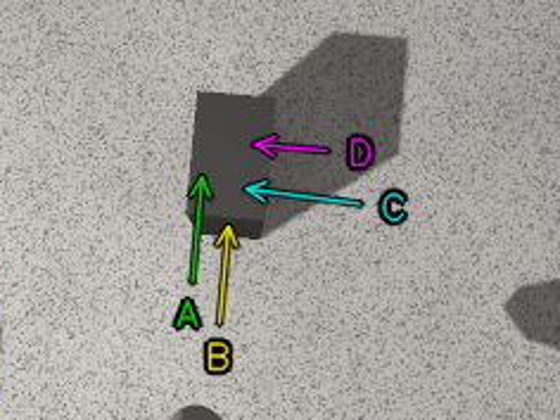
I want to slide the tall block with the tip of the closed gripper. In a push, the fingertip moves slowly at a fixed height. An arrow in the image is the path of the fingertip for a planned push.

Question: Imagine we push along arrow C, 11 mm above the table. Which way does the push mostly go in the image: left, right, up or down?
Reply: left

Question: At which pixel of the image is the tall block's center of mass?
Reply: (232, 174)

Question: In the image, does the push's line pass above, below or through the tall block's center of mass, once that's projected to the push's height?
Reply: Through it

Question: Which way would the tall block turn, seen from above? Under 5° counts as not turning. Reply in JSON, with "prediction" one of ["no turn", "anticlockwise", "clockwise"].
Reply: {"prediction": "no turn"}
